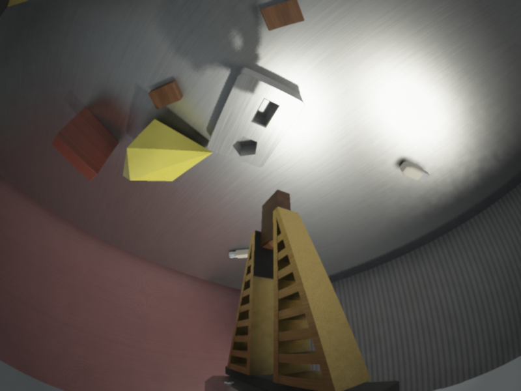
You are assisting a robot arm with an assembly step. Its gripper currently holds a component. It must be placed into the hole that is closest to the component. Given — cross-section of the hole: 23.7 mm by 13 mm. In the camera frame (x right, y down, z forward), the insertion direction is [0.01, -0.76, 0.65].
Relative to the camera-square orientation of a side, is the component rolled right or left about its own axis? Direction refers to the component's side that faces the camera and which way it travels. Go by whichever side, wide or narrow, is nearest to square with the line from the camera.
Right

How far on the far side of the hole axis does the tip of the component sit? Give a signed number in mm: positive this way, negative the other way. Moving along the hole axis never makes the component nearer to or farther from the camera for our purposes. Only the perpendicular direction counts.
13

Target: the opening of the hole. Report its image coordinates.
[265, 113]

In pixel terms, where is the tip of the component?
[275, 199]

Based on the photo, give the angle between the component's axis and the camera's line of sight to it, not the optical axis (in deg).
54.5

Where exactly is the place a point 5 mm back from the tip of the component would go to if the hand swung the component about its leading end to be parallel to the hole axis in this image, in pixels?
[275, 205]

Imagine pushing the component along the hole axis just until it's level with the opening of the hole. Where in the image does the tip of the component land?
[271, 126]

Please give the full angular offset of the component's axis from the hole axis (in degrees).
4.3
